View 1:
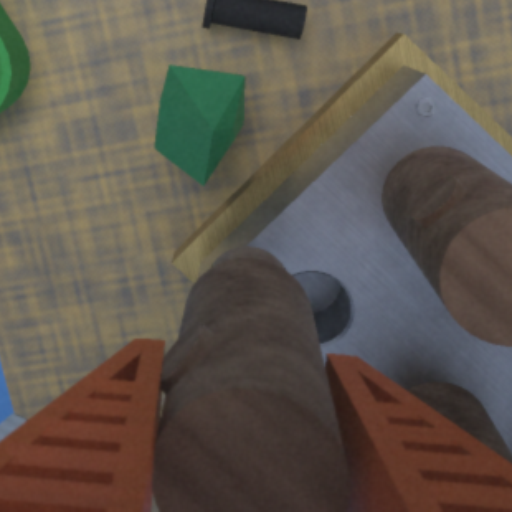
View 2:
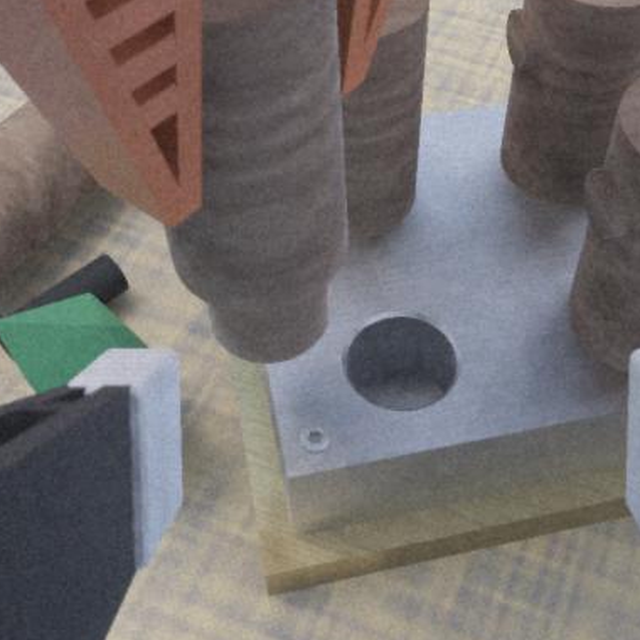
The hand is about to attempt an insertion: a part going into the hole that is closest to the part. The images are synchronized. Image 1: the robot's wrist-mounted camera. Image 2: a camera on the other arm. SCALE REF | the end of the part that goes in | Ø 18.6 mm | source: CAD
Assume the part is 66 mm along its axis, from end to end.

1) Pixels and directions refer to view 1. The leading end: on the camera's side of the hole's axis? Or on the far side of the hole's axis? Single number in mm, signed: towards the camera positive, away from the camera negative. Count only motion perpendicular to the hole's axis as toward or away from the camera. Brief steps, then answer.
View 1: leading end at (247, 285), hole at (311, 310)
View 2: leading end at (271, 316), hole at (401, 359)
Let g be the gap along the axis, d the offset away from view 1's camera, and s the offset to the right in view 1
s ≈ -14.0 mm
In view 1 it looks -7.7 mm out along the axis: 0.44 g + 0.9 d + 0.08 s = -7.7
In view 2 it looks 5.1 mm out along the axis: 0.56 g - 0.29 d + 0.78 s = 5.1
Solving: g = 19.8 mm, d = -17.0 mm
Answer: 17.0

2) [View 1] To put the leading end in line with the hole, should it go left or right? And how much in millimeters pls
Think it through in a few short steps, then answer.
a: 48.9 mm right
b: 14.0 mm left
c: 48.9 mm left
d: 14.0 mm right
Leading end at (247, 285), hole at (311, 310)
Gap along the axis ≈ 19.8 mm
Pushed straight in, it lands at (246, 252)
Its miss has a component of 56.2 px left
Scale that way ≈ 4.01 px/mm
Offset = 56.2 / 4.01 = 14.0 mm
Answer: d

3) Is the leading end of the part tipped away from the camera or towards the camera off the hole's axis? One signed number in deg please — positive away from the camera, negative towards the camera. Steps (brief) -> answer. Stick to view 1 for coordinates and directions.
If it were straight, the part would be seen about 24° from end-on
It's seen about 22° from end-on
Its back end leans 24 - 22 = 2° towards the camera, so its leading end points away from the camera
Answer: 2

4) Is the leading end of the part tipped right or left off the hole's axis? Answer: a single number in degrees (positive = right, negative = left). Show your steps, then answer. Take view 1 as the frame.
Leading end at (247, 285)
50 mm back along its center line: (248, 410)
If it were straight, that would be at (252, 421)
The difference has a component of 2.8 px left
At about 6.63 px/mm, that's 2.8 / 6.63 = 0.4 mm
Its back end leans asin(0.4 / 50) = 0° that way
Answer: 0
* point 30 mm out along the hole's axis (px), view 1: (327, 374)
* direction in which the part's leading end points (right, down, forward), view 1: [0.12, -0.13, 0.98]
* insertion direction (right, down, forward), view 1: [0.11, -0.16, 0.98]
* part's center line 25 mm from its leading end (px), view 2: (255, 208)
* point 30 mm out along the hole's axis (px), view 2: (409, 249)
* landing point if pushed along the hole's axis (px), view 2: (277, 385)

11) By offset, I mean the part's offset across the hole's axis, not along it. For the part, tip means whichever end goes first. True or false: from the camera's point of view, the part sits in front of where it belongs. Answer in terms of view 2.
True

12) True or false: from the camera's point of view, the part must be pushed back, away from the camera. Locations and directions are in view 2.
True
